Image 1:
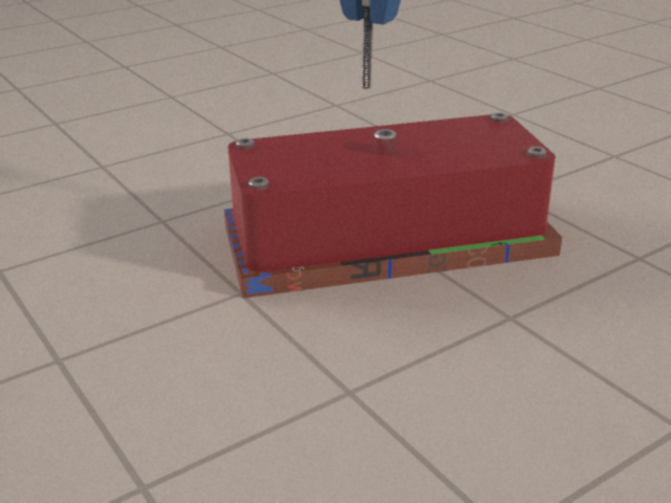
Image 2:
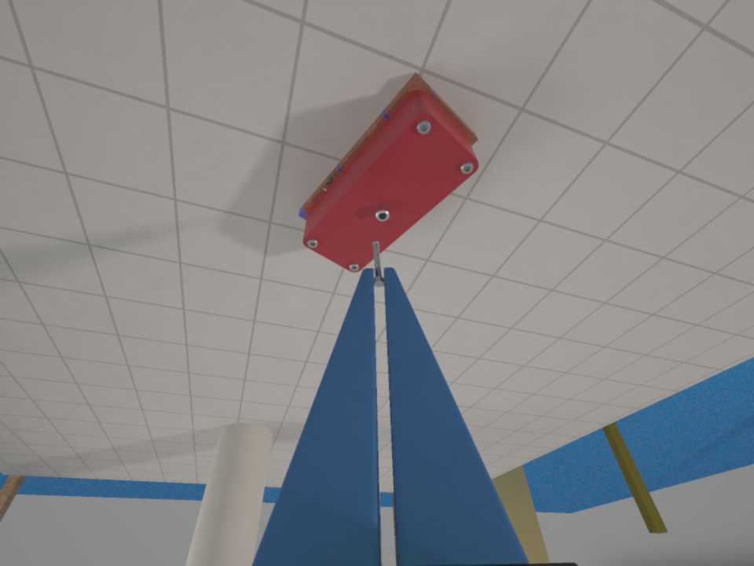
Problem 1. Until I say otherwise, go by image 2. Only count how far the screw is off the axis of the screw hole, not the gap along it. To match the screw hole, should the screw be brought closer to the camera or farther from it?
Closer
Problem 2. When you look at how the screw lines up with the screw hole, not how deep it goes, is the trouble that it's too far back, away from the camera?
Yes
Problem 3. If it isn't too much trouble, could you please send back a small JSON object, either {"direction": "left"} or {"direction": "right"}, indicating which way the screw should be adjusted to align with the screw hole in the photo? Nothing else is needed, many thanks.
{"direction": "right"}
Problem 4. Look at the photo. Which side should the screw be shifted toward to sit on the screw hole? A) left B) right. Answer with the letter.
B
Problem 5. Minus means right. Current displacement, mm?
4.2 mm
